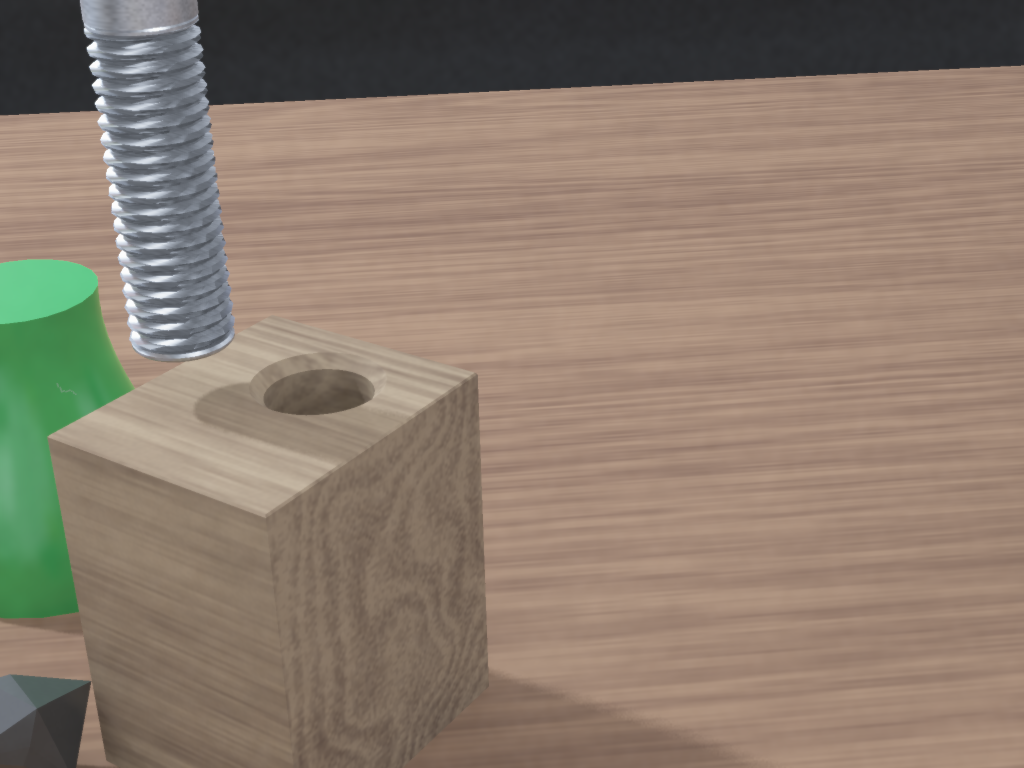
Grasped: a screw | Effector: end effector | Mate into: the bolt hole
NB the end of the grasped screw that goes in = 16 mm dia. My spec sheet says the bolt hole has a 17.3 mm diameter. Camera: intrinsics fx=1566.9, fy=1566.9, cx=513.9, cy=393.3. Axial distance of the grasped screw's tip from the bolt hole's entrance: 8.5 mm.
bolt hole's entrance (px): (318, 382)
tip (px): (184, 341)
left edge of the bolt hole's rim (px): (262, 388)
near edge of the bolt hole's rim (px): (323, 408)
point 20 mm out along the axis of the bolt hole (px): (307, 263)
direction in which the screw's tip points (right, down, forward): [0.02, 0.89, 0.46]
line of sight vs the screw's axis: 65 degrees
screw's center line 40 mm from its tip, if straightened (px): (149, 82)
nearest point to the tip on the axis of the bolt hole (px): (313, 333)
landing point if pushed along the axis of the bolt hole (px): (190, 390)
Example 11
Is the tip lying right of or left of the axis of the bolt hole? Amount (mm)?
left, 19 mm
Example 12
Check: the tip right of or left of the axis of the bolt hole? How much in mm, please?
left, 19 mm
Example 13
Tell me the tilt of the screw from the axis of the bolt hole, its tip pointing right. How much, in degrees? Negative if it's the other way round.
0
